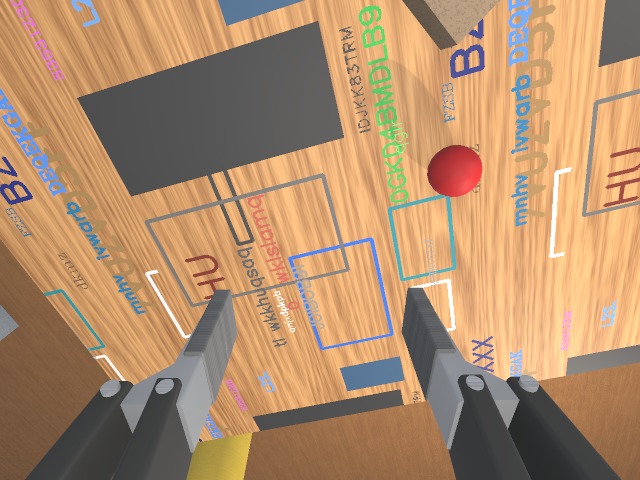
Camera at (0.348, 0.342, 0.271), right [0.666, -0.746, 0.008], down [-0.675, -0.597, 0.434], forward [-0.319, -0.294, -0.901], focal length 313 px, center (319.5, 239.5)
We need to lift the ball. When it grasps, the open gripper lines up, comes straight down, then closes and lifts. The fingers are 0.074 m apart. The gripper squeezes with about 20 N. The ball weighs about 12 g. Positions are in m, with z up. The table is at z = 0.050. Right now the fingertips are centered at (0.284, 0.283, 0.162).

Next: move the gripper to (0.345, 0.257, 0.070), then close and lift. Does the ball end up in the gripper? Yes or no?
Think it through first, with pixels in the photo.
Open fingertips: (354, 187) and (466, 186)
Their height above the table: 0.020 m
Way in: a finger hits the ball at (476, 178).
Answer: No

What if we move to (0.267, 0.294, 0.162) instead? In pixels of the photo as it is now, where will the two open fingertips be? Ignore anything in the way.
(192, 321) and (359, 320)

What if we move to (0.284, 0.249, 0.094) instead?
(301, 273) and (412, 272)

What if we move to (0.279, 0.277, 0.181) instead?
(229, 360) and (417, 357)

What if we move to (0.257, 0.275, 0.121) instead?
(235, 302) and (361, 301)
